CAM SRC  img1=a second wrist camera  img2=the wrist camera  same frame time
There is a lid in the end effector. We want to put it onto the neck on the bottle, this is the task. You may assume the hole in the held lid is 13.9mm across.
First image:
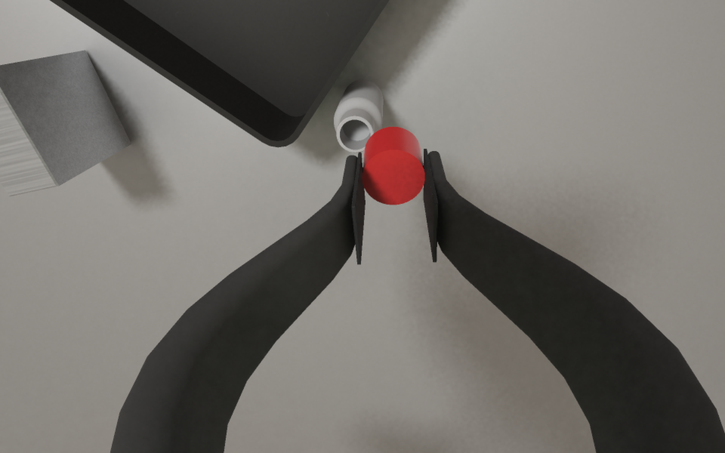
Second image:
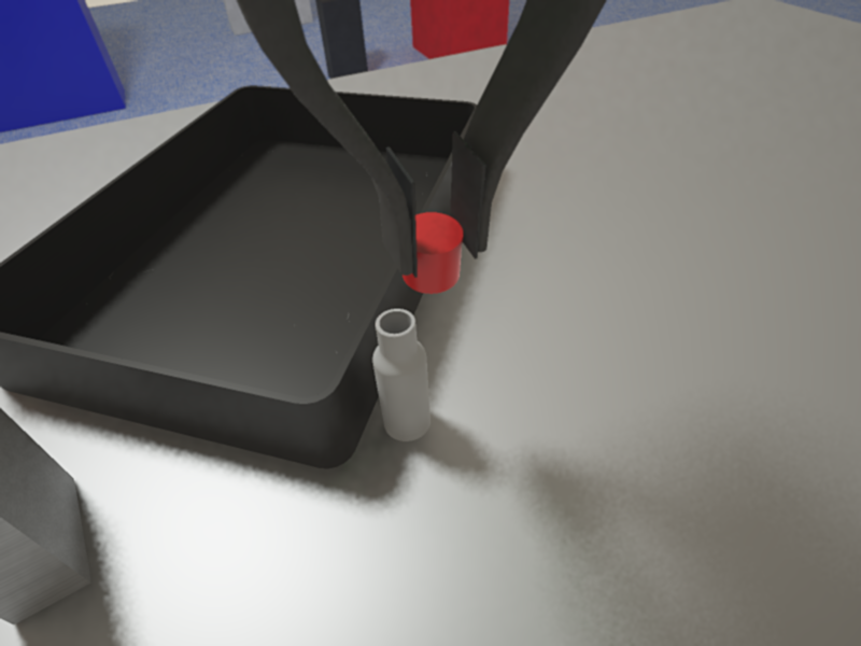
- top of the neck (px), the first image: (355, 135)
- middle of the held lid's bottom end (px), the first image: (392, 153)
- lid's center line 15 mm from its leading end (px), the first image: (393, 176)
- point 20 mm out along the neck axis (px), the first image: (350, 153)
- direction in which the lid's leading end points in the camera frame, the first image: [0.04, -0.58, 0.82]
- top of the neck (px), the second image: (395, 322)
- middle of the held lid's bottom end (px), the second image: (431, 273)
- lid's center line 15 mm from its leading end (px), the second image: (431, 236)
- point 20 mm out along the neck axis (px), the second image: (389, 275)
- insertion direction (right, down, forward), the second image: [0.04, 0.71, 0.71]
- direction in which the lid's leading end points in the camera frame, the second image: [-0.01, 0.62, 0.78]
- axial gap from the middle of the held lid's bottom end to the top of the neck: 17.2 mm
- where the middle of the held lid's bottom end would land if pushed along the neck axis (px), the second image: (432, 313)
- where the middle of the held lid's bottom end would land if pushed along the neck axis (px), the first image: (391, 137)
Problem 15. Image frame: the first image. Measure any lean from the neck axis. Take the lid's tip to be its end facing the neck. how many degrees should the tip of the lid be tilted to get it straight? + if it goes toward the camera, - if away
-7°
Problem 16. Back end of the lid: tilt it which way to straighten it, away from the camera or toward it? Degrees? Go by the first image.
Toward the camera, 7°
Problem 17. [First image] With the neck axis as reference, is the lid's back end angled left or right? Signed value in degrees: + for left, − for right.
-1
